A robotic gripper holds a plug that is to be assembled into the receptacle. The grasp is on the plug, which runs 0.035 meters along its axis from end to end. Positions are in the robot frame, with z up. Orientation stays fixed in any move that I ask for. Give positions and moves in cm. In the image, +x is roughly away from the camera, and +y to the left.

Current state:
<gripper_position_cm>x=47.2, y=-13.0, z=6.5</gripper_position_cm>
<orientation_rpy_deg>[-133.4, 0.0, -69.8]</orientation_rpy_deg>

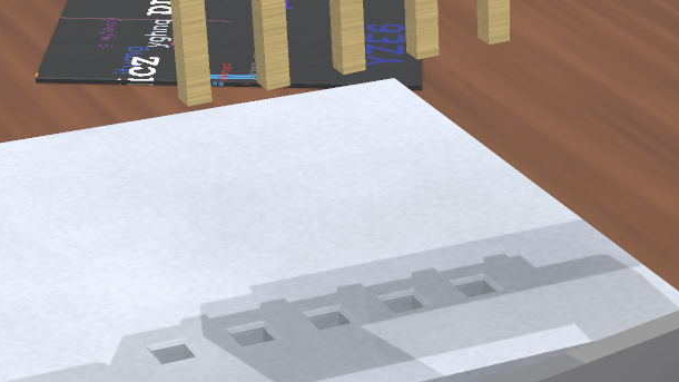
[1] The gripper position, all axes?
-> x=47.2, y=-13.0, z=6.5

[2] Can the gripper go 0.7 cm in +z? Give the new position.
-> x=47.2, y=-13.0, z=7.2
